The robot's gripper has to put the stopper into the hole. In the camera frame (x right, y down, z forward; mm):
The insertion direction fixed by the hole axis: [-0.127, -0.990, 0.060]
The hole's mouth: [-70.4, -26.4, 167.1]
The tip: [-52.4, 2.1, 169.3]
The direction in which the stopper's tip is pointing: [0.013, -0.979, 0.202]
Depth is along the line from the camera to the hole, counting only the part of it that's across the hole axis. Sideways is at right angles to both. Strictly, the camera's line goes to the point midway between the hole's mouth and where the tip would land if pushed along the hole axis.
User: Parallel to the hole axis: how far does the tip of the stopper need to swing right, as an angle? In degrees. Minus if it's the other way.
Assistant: -10
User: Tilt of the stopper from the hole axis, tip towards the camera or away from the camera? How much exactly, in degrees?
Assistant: away, 5°
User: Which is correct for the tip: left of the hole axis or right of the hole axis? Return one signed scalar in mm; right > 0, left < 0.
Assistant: 14.7
